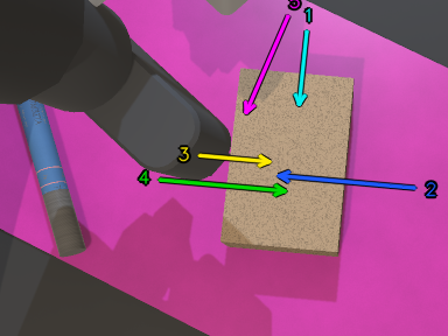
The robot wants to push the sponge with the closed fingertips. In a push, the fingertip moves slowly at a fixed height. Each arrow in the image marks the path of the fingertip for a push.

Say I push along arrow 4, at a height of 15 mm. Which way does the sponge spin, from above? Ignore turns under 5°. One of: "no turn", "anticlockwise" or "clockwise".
anticlockwise
